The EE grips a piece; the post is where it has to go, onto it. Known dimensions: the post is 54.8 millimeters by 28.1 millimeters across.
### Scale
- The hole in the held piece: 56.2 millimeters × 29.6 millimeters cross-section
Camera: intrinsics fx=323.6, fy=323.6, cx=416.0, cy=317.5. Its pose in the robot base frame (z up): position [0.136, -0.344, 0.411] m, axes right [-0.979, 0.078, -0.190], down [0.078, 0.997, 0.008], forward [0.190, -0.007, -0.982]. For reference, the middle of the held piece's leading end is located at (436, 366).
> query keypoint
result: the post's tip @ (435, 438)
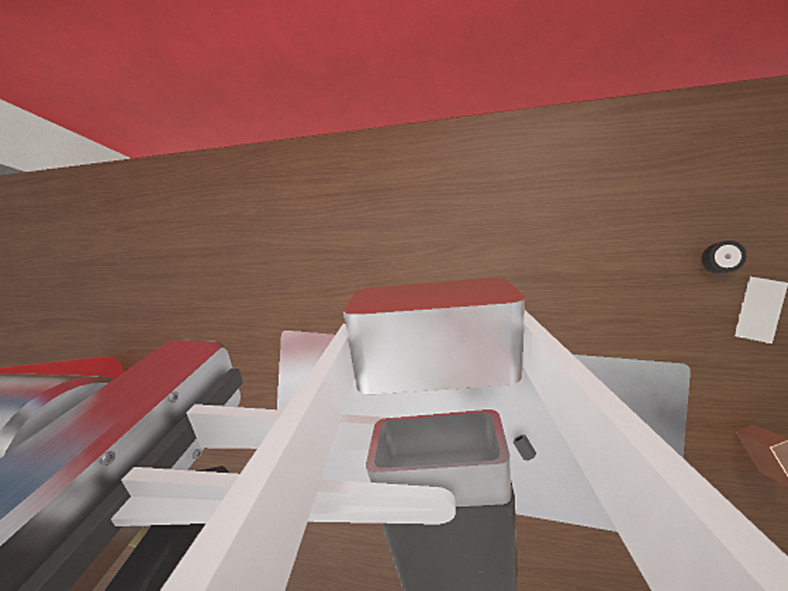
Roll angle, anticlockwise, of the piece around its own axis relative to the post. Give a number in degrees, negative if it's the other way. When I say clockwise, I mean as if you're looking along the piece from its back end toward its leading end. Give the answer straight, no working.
3
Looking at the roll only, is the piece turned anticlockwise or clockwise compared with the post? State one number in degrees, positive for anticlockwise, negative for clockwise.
3
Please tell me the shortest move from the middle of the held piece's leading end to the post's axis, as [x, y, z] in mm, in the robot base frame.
[3.4, 4.1, 8.3]
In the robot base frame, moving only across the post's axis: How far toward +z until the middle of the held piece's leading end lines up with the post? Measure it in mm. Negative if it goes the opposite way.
8
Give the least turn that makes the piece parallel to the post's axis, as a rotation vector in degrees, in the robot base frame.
[-6, 2, 3]
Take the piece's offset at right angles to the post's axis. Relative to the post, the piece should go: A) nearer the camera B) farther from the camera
A
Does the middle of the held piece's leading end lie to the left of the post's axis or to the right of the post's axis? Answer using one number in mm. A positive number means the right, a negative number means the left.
5
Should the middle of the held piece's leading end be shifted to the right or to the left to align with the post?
Left
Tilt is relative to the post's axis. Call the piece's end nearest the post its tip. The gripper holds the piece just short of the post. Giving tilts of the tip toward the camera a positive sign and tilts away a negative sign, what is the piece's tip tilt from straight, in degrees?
+5°
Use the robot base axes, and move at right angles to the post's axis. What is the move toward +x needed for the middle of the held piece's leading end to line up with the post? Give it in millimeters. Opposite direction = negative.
3
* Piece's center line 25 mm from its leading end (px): (432, 306)
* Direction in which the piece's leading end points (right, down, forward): [0.08, 0.93, 0.35]
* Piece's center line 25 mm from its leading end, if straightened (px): (427, 309)
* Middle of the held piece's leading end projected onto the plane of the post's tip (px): (445, 421)
